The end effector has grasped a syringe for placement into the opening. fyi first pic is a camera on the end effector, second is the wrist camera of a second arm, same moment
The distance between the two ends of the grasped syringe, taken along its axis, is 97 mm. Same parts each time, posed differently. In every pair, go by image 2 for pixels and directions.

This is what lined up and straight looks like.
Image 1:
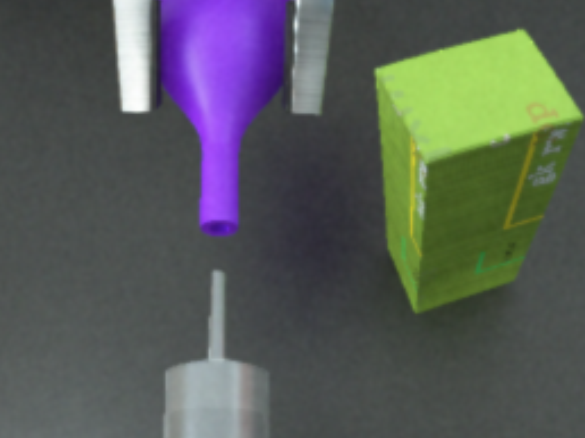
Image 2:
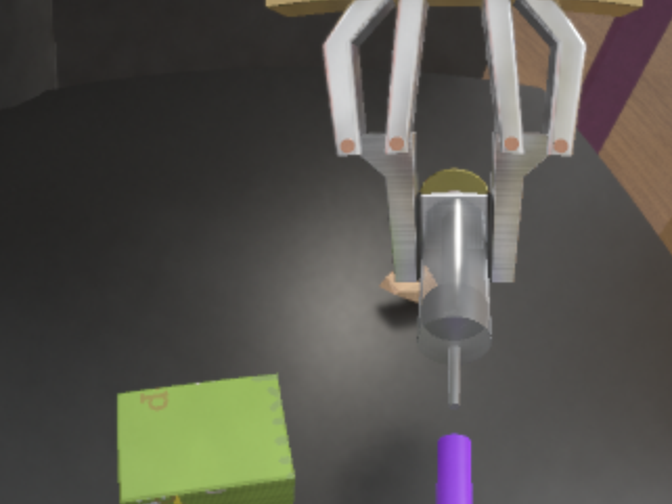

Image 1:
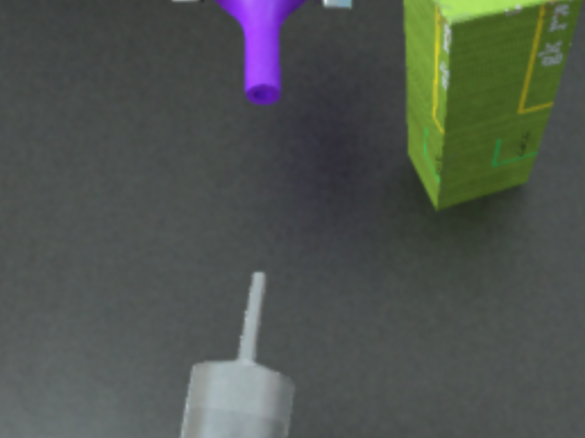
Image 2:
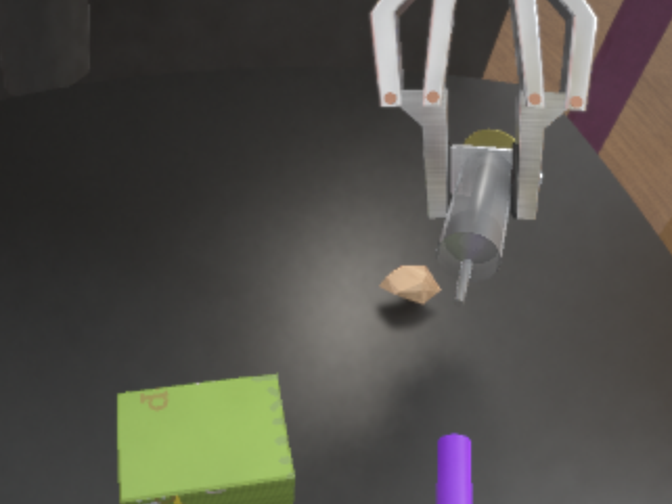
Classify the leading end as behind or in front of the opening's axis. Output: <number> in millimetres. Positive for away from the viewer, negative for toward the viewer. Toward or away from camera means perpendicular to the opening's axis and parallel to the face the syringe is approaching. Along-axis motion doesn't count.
0.0

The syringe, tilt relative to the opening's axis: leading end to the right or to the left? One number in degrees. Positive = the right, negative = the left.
-9

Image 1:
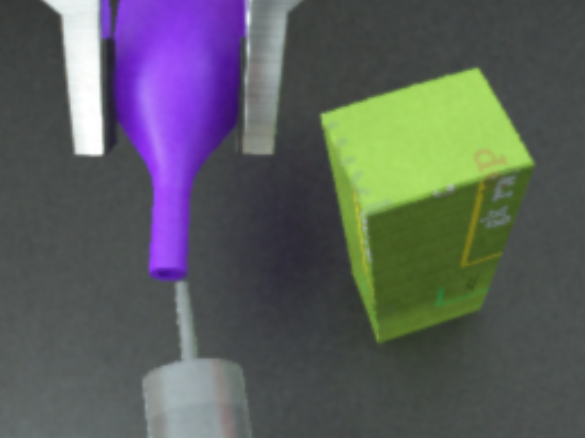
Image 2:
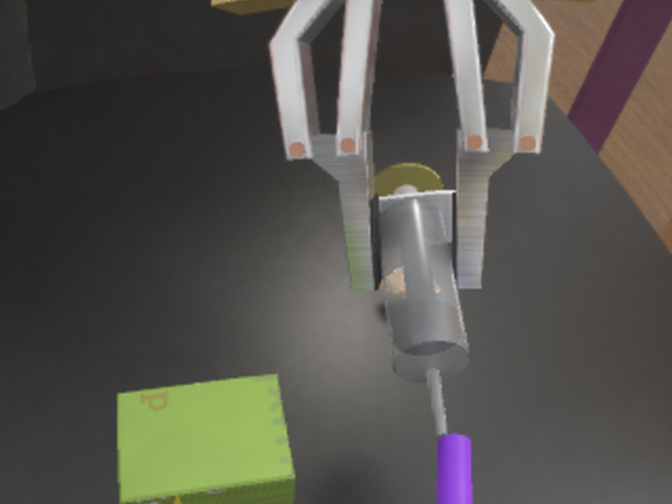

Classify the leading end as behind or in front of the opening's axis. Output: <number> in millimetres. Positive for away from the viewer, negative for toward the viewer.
0.6

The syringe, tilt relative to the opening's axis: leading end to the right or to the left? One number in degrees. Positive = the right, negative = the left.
8

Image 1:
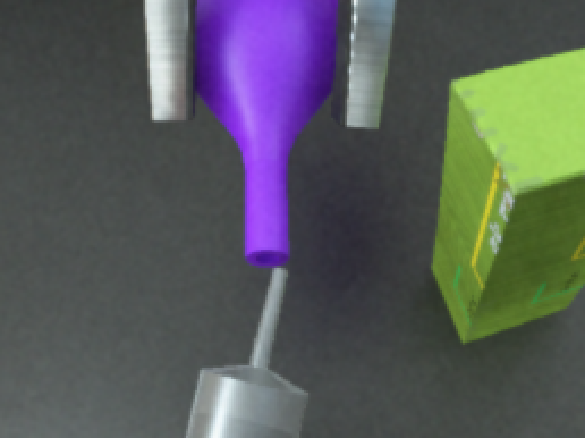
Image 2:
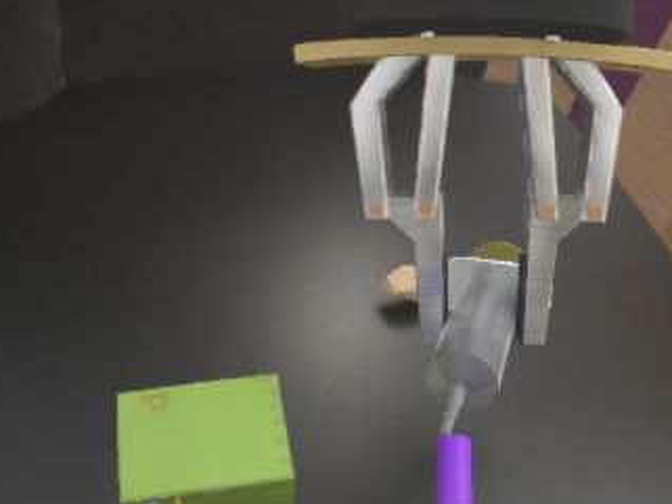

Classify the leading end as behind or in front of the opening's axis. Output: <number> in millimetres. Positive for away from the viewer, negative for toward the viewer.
0.1

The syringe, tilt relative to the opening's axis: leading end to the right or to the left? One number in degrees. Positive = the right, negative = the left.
-12

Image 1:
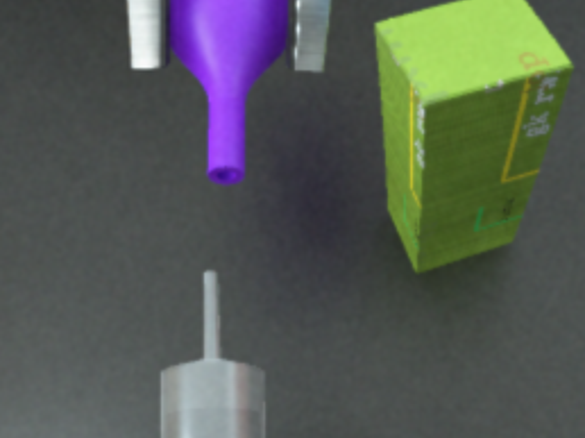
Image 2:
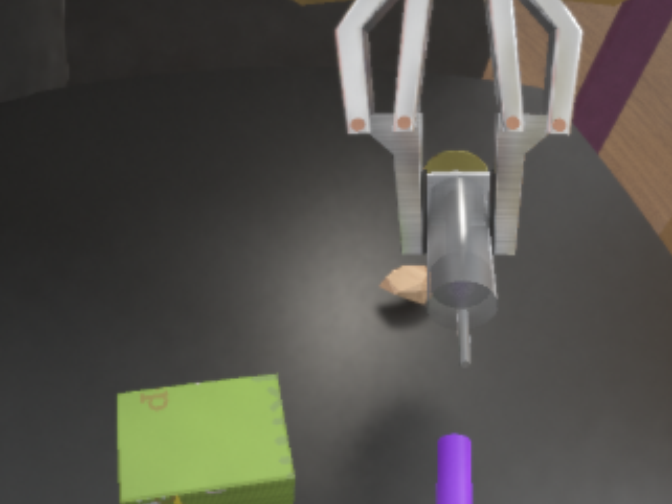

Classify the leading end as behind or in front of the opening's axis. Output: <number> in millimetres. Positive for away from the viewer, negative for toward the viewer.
-0.3

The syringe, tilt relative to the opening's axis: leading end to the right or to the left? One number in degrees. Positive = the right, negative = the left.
2

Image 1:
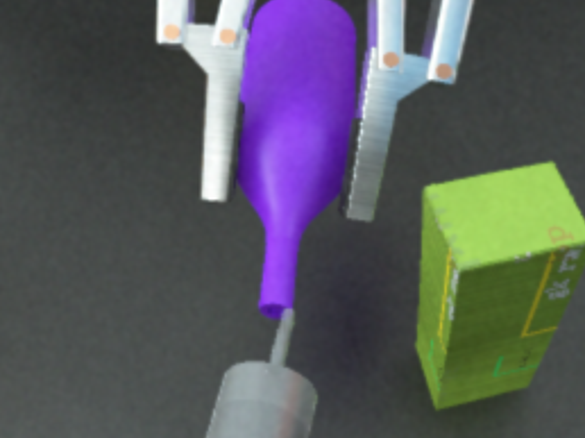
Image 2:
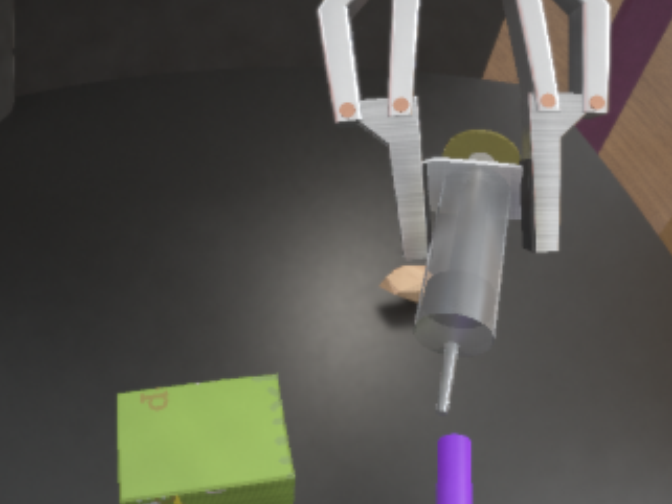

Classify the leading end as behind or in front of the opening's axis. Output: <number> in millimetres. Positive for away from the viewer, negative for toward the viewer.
-8.1

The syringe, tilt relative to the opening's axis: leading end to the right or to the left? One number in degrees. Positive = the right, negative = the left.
-7
